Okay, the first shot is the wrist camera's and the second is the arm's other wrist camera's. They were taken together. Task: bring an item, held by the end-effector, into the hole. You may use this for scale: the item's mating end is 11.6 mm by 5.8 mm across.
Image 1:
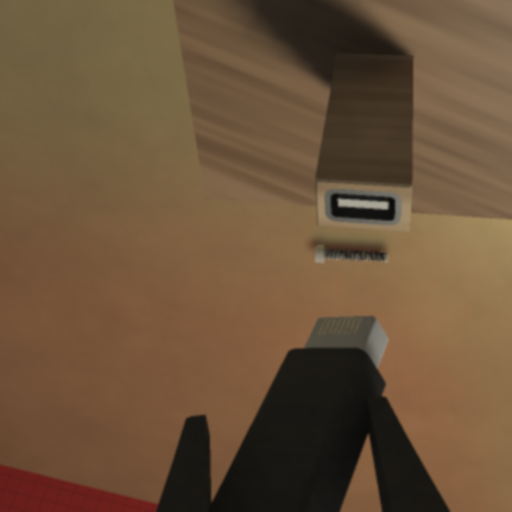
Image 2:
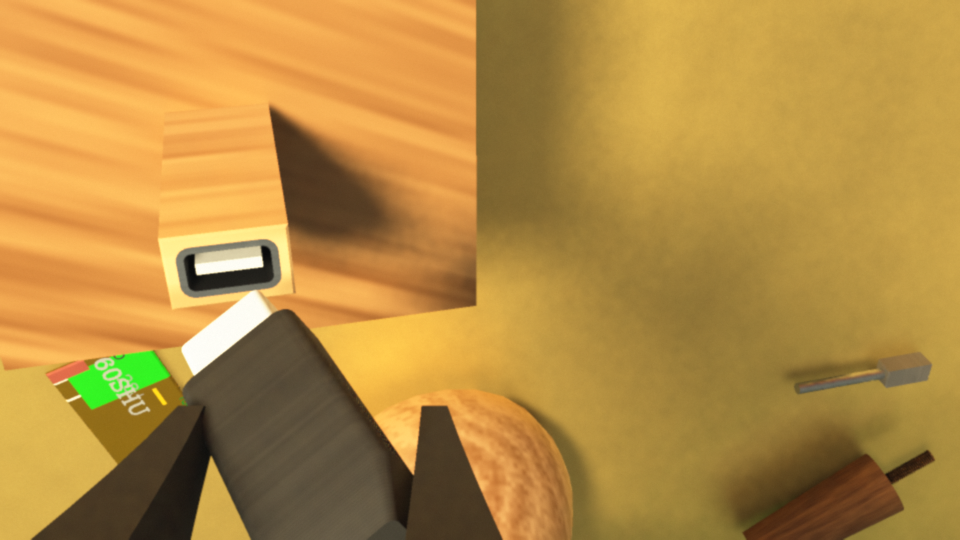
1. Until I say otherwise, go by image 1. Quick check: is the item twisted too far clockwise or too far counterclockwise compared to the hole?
counterclockwise

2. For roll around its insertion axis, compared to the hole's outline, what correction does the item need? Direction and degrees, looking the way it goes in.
Clockwise 28°

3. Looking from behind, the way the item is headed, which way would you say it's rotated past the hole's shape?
Counterclockwise.

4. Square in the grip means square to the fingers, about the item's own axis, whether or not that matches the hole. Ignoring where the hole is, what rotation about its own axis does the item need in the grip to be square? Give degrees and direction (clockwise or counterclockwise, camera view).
28° clockwise

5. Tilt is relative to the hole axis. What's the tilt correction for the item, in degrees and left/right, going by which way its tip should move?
15° left

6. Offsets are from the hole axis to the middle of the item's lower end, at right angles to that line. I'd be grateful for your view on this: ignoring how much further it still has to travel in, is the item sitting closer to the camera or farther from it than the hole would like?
farther

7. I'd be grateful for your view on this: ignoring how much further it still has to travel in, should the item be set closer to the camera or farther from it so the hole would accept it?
closer

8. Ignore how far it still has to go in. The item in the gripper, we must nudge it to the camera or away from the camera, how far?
To the camera, 5.3 mm.
